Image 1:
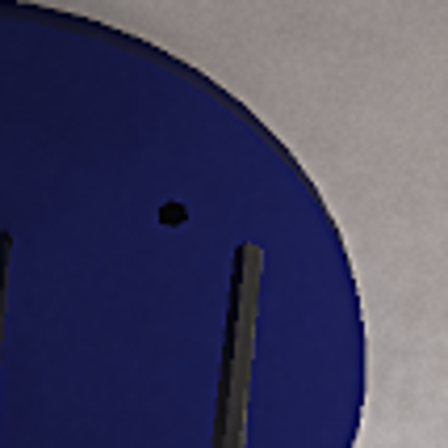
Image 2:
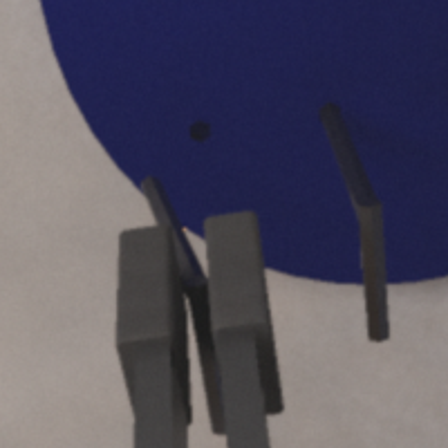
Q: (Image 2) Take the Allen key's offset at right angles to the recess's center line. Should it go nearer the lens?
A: Yes
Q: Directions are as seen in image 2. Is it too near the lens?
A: No
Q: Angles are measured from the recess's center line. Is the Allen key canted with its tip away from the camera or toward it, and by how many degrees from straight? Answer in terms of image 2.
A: Tip away from the camera, 5°
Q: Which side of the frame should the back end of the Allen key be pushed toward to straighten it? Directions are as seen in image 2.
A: Left
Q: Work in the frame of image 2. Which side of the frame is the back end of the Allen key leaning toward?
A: Right
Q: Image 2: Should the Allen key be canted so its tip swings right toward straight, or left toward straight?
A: Right
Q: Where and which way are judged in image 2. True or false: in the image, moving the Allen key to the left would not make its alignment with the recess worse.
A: False
